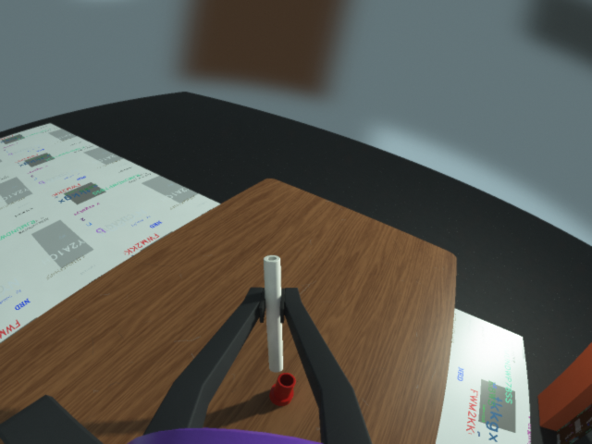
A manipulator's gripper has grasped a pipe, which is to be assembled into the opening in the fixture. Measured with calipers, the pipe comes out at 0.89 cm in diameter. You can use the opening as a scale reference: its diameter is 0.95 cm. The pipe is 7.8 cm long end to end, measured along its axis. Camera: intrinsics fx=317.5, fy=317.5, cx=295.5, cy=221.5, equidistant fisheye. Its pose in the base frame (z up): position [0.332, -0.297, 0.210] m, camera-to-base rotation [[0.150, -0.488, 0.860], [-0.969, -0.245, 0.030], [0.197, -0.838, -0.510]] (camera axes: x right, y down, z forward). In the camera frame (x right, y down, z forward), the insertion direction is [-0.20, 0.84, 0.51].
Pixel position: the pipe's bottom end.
[276, 367]
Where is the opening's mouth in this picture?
[286, 380]
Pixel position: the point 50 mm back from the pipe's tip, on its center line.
[273, 303]
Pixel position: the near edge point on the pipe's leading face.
[274, 372]
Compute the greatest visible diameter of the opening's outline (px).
14 px
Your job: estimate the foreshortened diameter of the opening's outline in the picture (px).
12 px
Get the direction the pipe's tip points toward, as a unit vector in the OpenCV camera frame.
[0.00, 0.95, 0.30]
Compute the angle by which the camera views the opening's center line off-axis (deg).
31.5 deg
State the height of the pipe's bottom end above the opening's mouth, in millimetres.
8.3 mm
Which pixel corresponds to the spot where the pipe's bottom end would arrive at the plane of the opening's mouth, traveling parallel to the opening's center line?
[274, 374]
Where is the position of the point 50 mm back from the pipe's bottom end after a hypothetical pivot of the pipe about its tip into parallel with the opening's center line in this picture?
[290, 319]
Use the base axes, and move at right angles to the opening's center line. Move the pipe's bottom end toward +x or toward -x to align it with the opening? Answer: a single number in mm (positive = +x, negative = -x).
-2.4
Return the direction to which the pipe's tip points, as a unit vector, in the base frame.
[-0.21, -0.23, -0.95]
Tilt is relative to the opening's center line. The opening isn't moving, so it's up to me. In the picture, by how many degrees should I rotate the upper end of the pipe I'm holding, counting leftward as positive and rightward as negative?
-14.0°
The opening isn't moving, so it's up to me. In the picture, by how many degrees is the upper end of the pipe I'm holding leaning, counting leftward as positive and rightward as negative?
14.0°
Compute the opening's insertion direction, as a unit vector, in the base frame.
[0.00, 0.00, -1.00]
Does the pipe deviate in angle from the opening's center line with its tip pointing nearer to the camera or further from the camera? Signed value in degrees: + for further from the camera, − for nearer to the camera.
-11.3
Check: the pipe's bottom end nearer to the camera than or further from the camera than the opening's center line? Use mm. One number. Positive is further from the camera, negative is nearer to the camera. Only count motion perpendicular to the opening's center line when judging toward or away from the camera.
+1.6
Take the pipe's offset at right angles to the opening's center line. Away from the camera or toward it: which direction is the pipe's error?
Away from the camera.
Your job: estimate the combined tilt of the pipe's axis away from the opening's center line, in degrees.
17.9 deg
